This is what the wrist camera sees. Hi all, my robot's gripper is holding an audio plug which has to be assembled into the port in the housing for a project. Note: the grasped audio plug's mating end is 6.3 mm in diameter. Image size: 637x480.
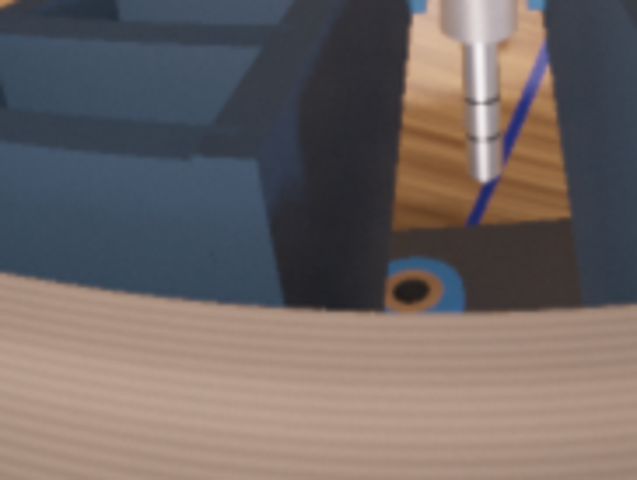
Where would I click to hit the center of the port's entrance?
[411, 291]
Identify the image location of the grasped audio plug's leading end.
[484, 173]
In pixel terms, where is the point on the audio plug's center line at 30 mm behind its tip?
[479, 26]
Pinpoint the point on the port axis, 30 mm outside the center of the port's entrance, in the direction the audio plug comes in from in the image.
[387, 164]
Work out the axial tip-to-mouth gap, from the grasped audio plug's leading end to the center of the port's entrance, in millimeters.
20 mm
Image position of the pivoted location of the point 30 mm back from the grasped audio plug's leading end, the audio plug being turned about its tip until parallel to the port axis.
[469, 28]
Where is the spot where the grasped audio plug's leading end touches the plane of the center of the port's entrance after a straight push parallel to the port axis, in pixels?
[493, 252]
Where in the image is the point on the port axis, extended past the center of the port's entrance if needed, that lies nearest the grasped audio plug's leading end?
[396, 212]
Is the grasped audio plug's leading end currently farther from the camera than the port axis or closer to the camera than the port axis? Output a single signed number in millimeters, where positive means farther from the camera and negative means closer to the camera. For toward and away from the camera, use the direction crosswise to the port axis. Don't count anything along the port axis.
8
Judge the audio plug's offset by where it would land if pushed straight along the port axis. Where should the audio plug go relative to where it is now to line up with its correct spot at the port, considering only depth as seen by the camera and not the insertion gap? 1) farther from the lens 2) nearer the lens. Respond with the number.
2
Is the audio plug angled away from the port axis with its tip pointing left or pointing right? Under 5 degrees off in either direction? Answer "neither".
neither
